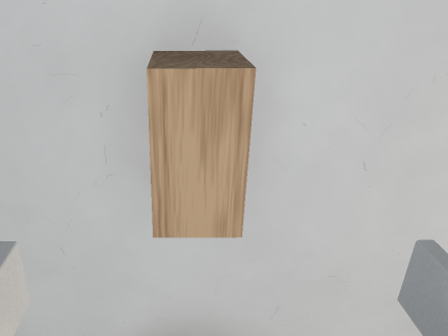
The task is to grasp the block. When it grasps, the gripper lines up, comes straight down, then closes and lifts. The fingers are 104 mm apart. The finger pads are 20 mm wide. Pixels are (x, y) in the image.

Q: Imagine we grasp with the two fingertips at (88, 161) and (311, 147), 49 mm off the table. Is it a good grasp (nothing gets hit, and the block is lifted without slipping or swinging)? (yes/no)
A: yes
